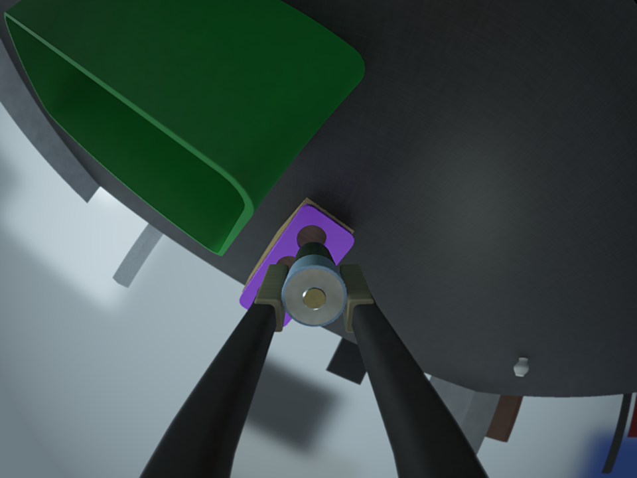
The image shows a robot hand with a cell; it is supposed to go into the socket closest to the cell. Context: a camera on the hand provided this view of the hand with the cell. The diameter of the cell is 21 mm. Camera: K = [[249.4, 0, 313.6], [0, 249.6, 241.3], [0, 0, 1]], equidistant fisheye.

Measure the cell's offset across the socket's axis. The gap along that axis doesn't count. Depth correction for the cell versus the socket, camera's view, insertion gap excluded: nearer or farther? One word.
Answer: nearer

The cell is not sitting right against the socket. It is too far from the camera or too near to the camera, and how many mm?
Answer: Too far from the camera, by 1 mm.

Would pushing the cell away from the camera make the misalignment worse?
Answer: Yes

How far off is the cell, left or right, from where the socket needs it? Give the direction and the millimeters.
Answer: 1 mm right

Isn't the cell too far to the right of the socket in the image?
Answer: Yes

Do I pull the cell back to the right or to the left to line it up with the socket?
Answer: left

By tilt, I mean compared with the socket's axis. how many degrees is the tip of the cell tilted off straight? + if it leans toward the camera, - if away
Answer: -13°
